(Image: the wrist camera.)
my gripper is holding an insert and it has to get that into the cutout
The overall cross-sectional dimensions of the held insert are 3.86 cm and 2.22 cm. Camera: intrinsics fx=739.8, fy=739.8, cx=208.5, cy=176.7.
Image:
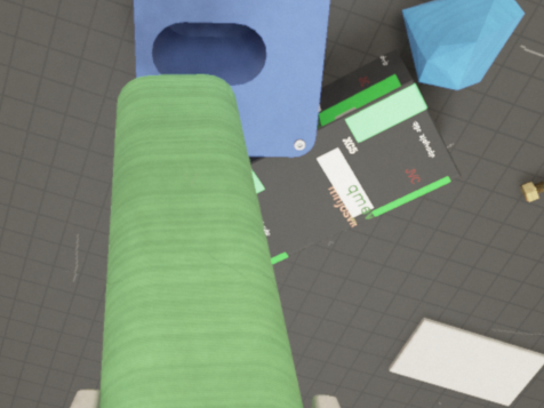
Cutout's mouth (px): (209,54)
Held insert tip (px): (177,105)
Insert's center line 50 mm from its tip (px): (184,196)
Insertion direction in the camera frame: [0.02, -0.51, 0.86]
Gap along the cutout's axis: 1.83 cm
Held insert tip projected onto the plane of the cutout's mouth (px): (179,82)
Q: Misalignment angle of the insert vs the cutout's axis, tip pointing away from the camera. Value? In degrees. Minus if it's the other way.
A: -3
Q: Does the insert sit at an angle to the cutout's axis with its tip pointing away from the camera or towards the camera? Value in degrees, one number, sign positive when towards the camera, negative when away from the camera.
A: 3
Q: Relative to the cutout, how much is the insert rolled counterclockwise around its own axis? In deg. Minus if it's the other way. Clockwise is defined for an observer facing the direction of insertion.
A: 0
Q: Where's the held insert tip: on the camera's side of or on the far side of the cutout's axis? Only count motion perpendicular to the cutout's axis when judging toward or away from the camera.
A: Far side
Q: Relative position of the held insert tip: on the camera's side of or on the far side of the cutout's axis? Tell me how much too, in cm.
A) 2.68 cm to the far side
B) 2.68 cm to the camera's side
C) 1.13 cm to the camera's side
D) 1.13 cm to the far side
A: D
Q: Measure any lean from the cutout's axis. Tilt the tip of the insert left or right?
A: Right
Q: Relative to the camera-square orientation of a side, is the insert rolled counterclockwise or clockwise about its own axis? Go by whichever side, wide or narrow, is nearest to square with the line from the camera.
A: Clockwise
